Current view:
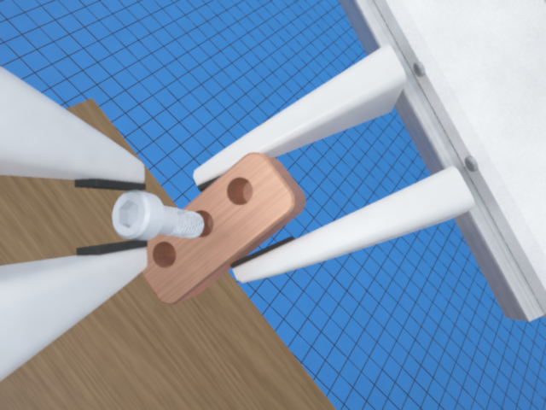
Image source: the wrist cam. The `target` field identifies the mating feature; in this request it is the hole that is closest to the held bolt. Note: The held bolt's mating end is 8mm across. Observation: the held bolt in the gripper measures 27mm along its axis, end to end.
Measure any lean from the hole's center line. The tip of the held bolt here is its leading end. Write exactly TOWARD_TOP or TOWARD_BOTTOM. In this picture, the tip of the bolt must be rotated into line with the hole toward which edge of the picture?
TOWARD_TOP
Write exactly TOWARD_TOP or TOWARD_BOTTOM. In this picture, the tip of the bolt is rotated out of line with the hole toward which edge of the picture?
TOWARD_BOTTOM
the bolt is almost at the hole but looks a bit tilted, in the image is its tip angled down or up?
its tip is angled down.
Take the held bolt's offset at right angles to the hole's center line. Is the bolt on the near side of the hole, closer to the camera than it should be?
Yes
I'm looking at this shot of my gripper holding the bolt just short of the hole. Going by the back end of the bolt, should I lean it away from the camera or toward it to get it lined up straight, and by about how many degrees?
Toward the camera, 9°
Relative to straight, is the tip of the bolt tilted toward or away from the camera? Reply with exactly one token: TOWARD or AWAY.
TOWARD
